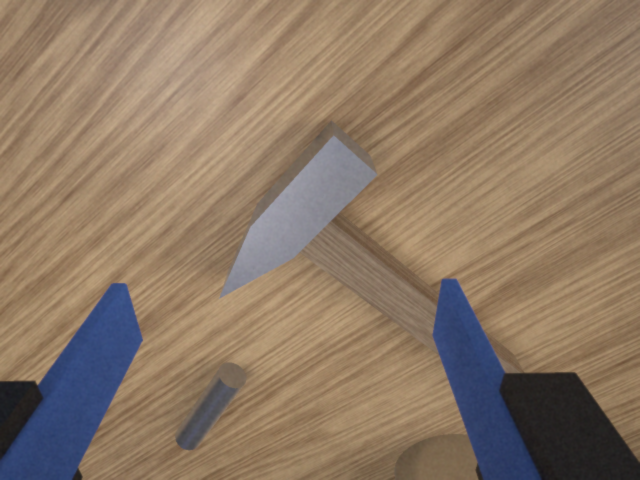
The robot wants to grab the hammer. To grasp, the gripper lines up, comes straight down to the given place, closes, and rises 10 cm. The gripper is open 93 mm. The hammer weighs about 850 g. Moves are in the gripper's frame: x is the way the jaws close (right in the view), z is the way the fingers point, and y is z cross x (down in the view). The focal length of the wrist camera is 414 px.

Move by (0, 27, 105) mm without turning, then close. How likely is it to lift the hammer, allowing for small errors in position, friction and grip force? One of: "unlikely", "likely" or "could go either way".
unlikely

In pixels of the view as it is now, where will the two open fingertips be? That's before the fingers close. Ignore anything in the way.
(217, 229) and (382, 227)

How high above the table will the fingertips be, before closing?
35 mm
